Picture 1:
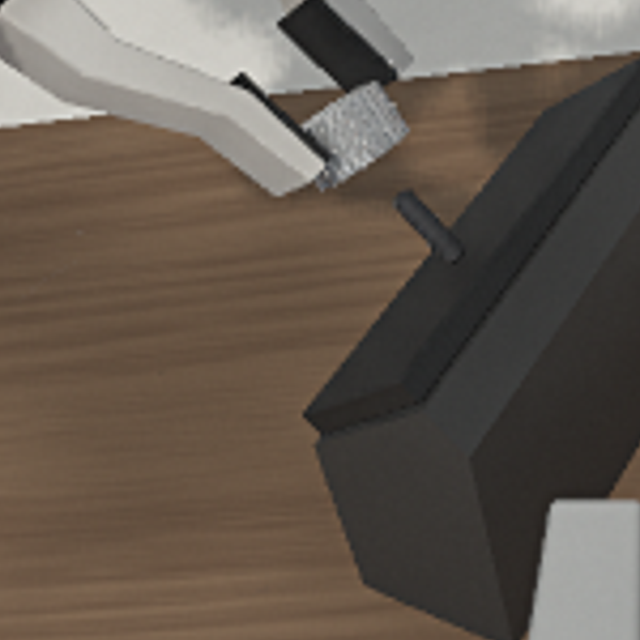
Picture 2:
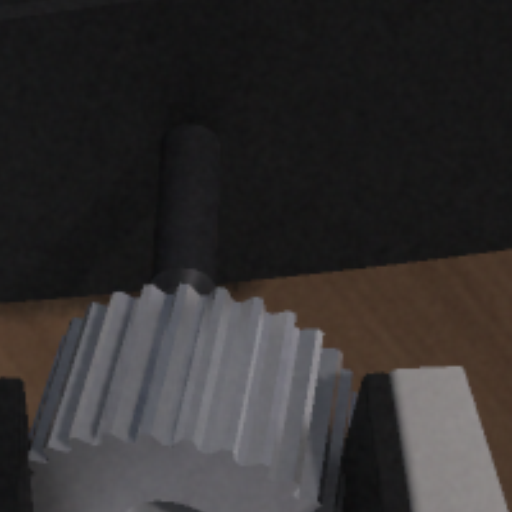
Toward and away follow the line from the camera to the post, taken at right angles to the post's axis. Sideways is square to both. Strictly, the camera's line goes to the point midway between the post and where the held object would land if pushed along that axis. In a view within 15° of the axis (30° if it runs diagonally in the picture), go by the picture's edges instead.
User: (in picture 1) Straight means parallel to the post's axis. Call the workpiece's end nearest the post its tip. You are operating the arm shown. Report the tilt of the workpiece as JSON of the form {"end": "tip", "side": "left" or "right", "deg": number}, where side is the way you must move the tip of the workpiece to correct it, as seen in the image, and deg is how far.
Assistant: {"end": "tip", "side": "right", "deg": 8}

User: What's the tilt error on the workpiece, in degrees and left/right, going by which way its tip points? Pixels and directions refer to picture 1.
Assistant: 8° left

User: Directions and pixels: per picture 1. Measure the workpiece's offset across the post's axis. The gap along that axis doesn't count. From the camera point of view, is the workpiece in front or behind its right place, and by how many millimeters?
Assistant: In front, 4.7 mm
